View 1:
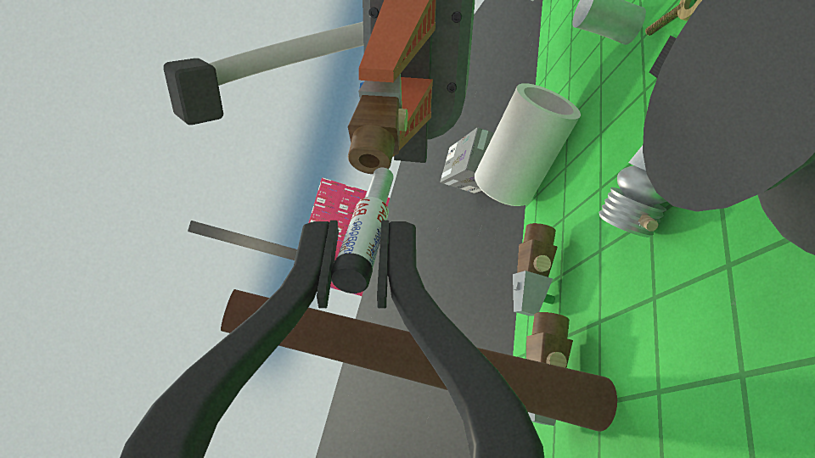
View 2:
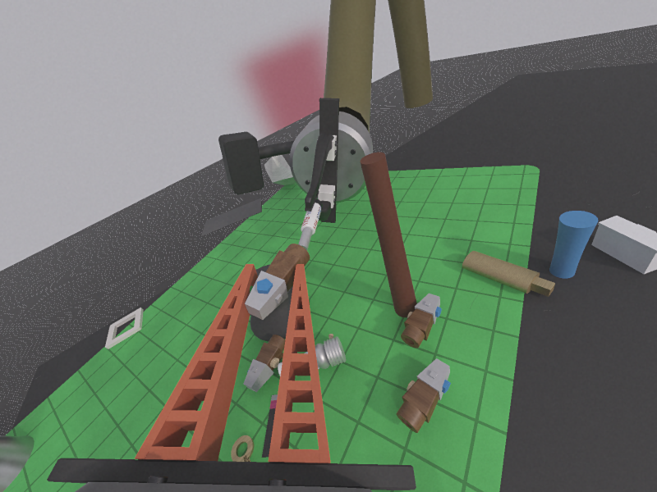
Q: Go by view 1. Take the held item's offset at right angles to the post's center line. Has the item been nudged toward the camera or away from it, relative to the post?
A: Away from it
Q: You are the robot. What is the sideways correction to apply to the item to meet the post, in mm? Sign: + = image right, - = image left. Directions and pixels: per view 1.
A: +6.1 mm
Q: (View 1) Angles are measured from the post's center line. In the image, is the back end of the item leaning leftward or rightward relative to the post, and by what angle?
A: Leftward, 6°
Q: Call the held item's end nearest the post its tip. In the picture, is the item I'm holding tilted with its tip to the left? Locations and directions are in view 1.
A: No
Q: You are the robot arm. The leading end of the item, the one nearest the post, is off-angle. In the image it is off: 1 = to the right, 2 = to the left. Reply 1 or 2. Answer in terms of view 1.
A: 1
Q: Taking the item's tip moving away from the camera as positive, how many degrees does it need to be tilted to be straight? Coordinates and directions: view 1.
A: -16°
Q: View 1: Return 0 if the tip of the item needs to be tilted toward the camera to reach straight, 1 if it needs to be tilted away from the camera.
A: 0
